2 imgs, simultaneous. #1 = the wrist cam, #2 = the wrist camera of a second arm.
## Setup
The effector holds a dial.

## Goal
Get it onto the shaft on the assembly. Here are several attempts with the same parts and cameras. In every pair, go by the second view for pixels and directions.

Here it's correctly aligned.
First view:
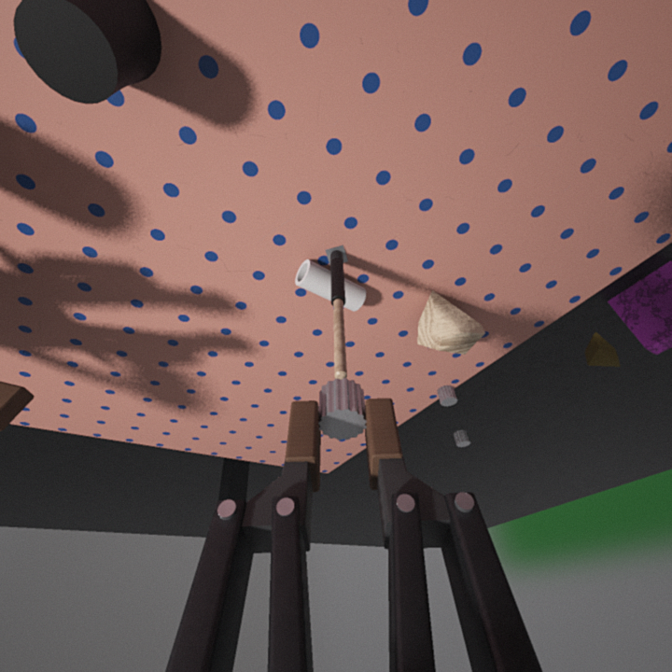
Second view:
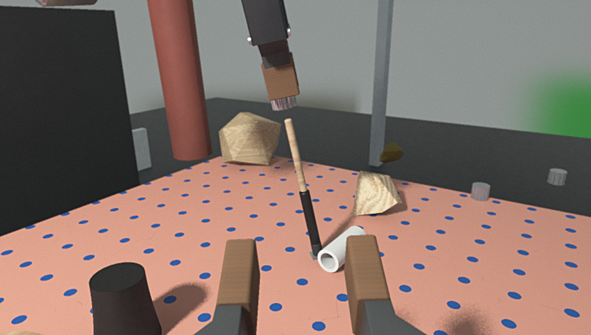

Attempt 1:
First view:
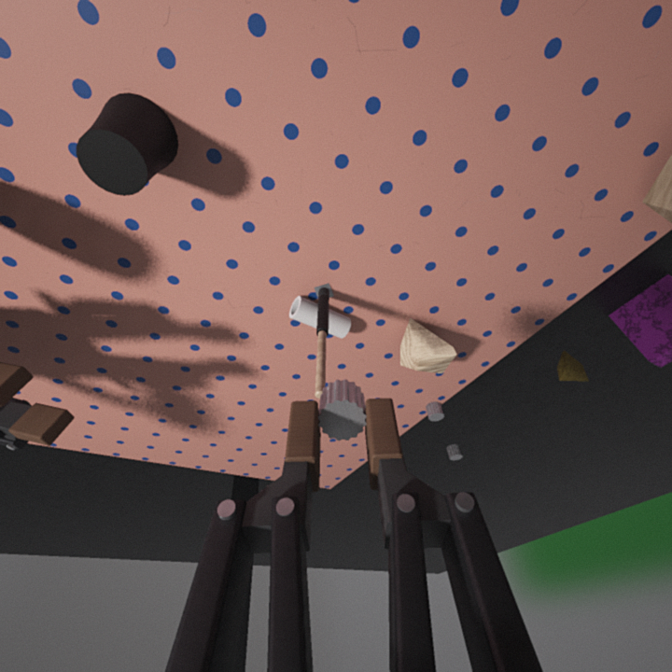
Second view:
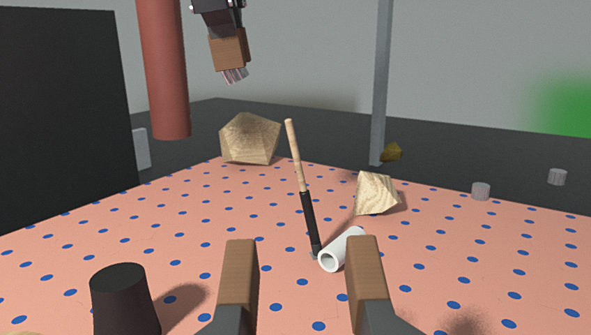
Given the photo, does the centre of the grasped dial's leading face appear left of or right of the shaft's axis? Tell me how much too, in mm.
left, 26.2 mm
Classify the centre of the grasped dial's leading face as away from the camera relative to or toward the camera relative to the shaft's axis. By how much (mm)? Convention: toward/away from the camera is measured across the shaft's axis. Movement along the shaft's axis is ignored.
away, 14.8 mm
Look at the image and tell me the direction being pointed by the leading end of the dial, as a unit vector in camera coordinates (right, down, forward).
[0.43, 0.83, 0.35]

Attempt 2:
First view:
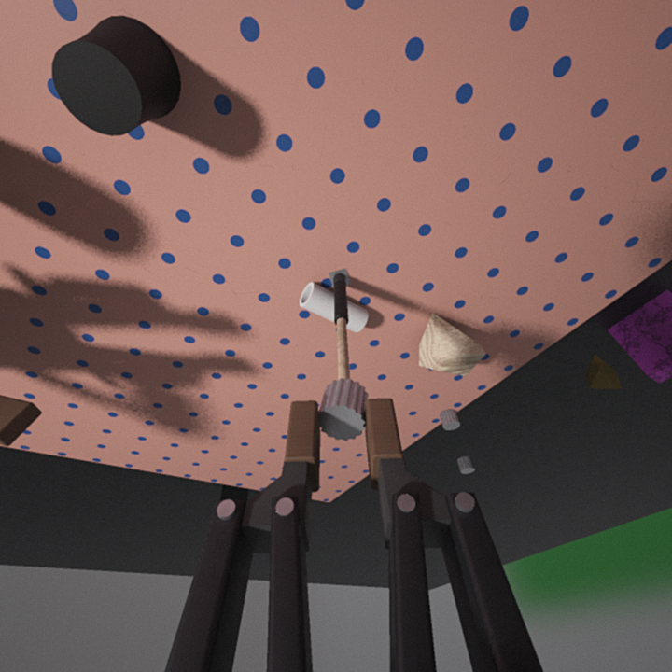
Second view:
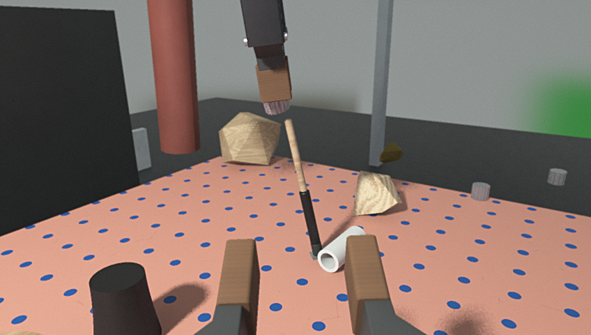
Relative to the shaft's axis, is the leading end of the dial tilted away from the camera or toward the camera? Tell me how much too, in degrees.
away, 9°
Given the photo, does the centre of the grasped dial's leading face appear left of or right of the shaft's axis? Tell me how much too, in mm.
left, 4.9 mm
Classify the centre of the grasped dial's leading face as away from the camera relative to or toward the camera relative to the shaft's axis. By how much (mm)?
away, 0.7 mm
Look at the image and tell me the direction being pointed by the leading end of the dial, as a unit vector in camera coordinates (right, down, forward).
[0.23, 0.83, 0.51]
